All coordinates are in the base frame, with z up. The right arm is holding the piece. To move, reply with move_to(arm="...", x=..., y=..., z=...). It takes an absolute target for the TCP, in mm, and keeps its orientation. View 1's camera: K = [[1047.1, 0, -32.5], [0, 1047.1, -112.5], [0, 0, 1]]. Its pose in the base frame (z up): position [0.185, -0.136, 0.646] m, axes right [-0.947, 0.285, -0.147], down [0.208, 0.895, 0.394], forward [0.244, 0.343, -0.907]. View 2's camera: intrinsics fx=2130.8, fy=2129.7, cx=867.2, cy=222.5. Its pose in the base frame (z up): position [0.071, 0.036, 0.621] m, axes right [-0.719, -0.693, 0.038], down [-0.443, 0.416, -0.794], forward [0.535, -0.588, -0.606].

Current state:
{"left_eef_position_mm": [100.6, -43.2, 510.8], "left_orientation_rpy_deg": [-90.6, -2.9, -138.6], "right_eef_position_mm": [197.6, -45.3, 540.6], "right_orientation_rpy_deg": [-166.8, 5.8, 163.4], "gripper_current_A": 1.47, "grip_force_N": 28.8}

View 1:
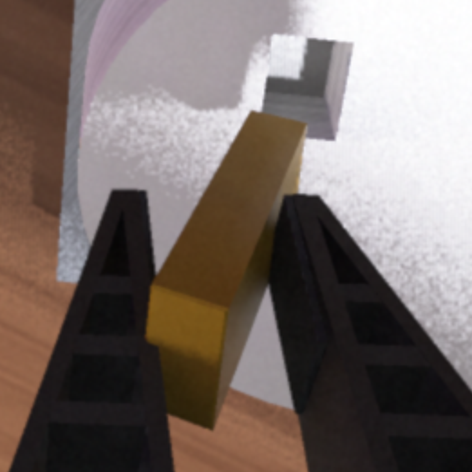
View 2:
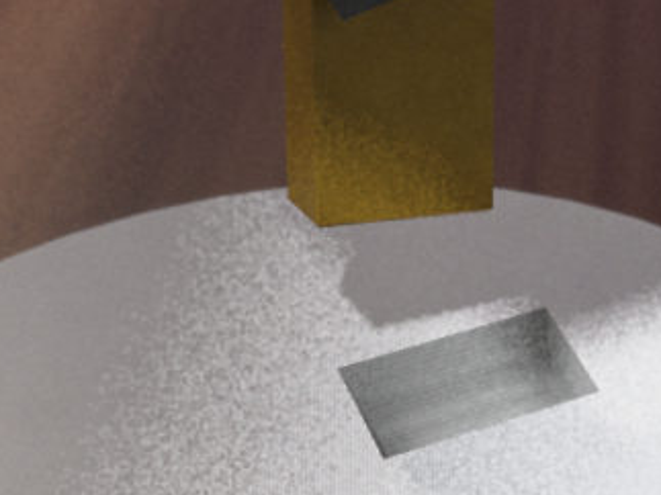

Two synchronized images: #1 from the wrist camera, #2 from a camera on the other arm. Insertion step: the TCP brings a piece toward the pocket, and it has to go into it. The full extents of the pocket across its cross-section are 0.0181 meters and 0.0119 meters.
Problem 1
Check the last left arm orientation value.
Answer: [-90.6, -2.9, -138.6]
